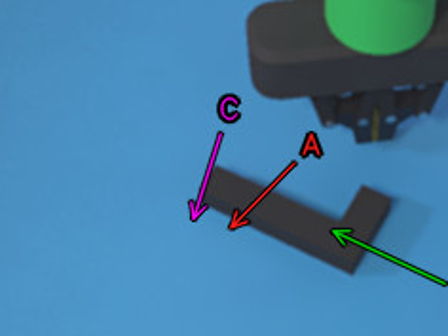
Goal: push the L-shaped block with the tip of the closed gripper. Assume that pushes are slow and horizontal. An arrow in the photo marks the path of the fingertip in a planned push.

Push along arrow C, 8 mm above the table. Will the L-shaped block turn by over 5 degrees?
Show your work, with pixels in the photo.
The push goes from (220, 133) to (193, 218).
In the photo, it goes mostly down.
The center of mass is at (301, 218).
The push's line passes left of the center of mass.
Pushing down, left of the center of mass, turns it counterclockwise.
Answer: Yes
